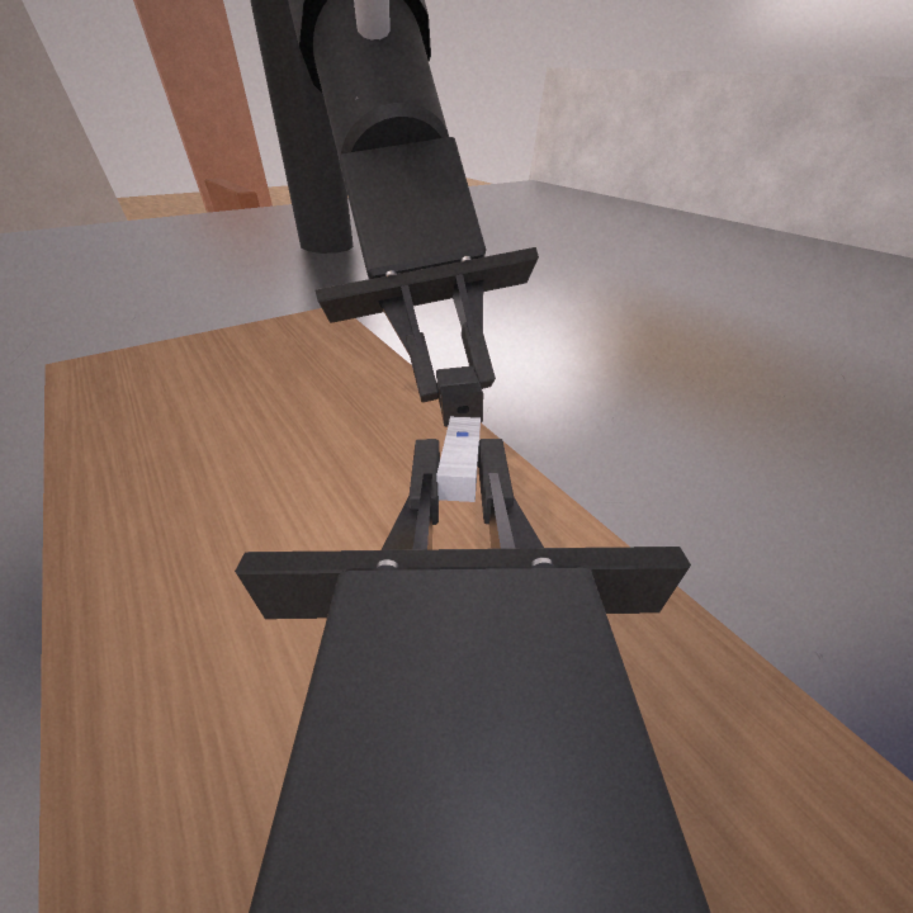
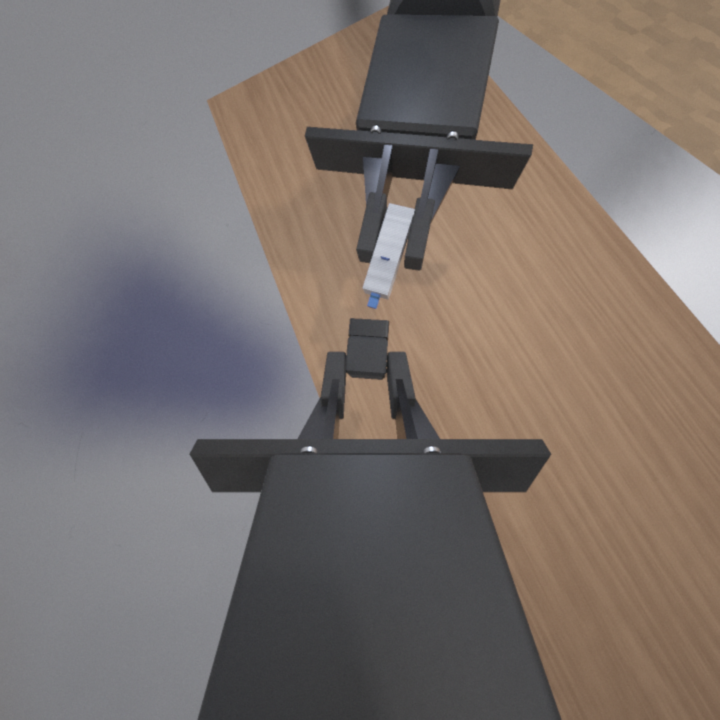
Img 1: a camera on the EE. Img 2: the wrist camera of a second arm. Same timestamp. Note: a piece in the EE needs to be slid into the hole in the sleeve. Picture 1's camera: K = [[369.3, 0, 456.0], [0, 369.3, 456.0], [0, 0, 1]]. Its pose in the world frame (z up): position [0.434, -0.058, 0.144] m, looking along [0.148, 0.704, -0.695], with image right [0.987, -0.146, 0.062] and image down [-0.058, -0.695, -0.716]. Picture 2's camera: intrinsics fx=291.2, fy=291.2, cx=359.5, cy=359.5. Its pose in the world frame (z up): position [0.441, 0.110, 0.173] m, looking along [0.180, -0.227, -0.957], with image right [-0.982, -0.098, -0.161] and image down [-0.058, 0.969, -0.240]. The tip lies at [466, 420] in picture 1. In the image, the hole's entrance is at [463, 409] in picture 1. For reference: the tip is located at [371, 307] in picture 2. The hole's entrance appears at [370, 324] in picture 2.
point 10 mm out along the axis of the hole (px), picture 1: [467, 423]
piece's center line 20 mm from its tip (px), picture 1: [462, 445]
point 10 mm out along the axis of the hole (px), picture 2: [372, 303]
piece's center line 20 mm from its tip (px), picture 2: [385, 265]
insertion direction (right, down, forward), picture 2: [-0.09, 0.98, -0.16]
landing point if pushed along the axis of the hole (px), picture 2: [370, 324]
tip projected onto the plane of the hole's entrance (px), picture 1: [463, 409]
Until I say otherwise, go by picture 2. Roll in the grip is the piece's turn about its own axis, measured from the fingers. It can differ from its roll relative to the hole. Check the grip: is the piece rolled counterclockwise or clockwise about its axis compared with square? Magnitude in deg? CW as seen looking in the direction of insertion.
Can't tell exactly from this view: somewhere between 5° clockwise and 29° counterclockwise. A closer look or another angle would help.
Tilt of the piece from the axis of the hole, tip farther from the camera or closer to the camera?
farther
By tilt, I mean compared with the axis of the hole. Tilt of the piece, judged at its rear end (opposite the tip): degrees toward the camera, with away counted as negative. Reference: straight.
10°
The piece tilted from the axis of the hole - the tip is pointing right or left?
left
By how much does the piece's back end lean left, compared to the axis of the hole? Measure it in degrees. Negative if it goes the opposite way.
-13
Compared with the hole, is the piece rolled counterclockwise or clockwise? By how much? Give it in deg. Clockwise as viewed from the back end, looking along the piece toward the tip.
Hard to tell from this view: somewhere between 24° clockwise and 10° counterclockwise. I'd look again from closer, or from another side.
